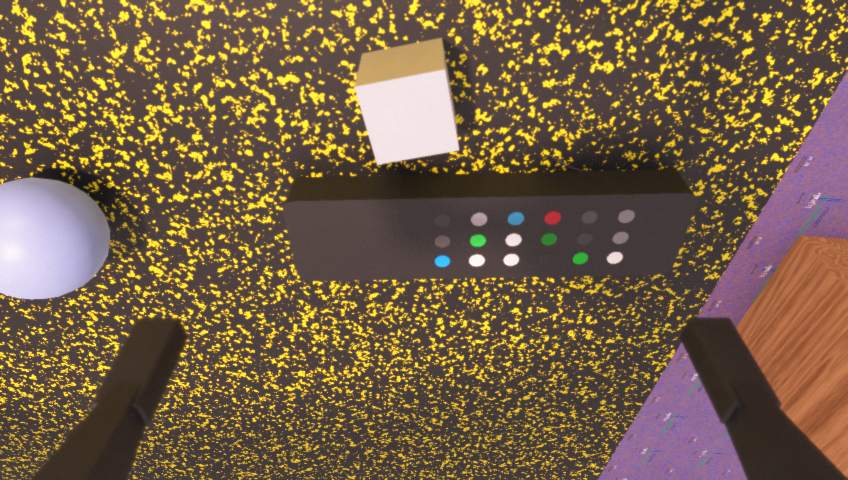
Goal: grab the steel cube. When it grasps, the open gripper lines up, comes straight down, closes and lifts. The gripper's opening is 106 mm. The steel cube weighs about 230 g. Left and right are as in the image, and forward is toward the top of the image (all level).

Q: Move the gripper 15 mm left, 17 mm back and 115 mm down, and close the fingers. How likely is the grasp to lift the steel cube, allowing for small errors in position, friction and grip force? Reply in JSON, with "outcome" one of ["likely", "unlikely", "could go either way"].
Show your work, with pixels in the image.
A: Open fingertips: [257, 136] and [521, 137]
Their height above the table: 13 mm
Way in: clear.
The fingers overlap it by 19 mm from their tips.
They only catch its edge, so the first finger pushes it aside.
Answer: {"outcome": "unlikely"}

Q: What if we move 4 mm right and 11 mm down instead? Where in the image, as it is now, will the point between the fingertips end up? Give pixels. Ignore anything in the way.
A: [452, 290]

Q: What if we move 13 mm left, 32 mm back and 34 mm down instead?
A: [386, 312]
